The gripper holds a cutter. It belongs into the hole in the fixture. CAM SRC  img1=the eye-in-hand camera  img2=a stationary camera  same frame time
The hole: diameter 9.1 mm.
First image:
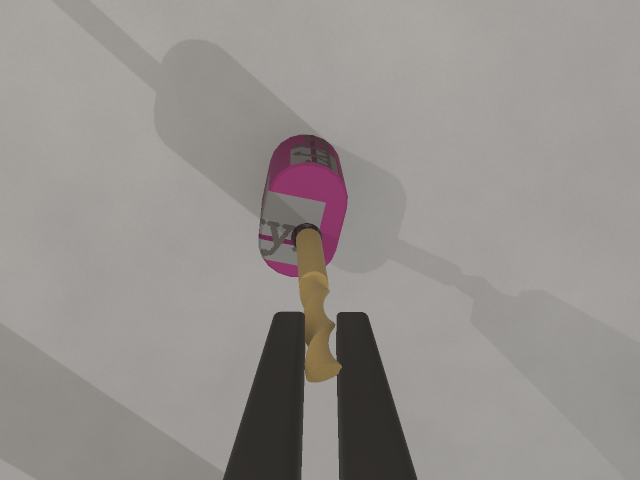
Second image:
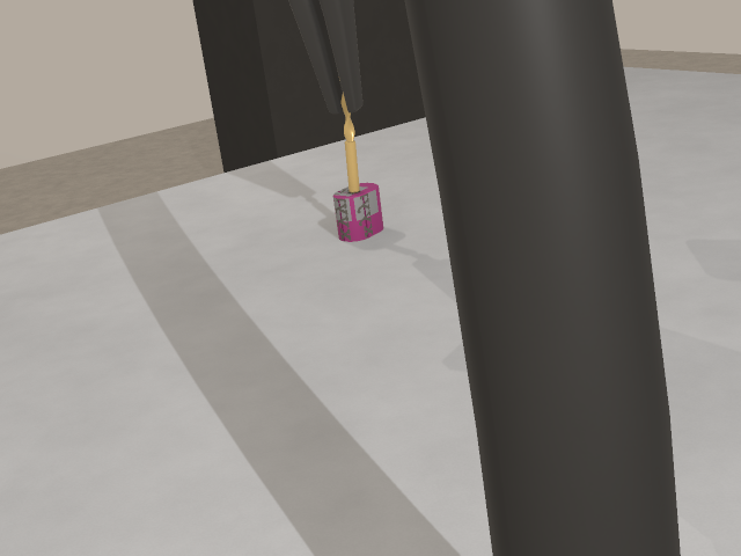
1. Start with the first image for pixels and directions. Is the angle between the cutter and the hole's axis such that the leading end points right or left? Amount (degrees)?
left, 1°
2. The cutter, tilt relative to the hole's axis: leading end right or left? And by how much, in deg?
left, 1°
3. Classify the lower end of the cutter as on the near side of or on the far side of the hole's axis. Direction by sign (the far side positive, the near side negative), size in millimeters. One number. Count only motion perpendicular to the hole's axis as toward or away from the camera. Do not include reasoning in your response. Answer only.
0.6
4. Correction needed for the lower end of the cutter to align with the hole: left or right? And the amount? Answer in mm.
left, 0.5 mm
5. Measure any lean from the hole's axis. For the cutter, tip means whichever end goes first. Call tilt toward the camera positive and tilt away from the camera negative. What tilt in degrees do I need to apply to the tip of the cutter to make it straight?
+3°
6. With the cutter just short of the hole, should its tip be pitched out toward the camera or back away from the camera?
Out toward the camera
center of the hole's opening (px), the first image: (306, 237)
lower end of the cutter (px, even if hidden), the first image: (308, 239)
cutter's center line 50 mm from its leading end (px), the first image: (316, 311)
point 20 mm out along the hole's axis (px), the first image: (308, 266)
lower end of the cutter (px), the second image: (354, 191)
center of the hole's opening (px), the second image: (354, 191)
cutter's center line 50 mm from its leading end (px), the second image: (348, 118)
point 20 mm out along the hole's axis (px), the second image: (350, 163)
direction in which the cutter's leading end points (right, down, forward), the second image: [0.08, 0.94, 0.32]
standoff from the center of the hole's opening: 0.3 mm
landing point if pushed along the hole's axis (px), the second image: (354, 192)
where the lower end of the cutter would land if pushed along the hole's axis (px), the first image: (308, 239)
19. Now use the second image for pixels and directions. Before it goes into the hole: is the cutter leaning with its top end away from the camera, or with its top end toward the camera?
away
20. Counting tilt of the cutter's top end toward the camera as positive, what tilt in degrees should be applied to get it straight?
3°
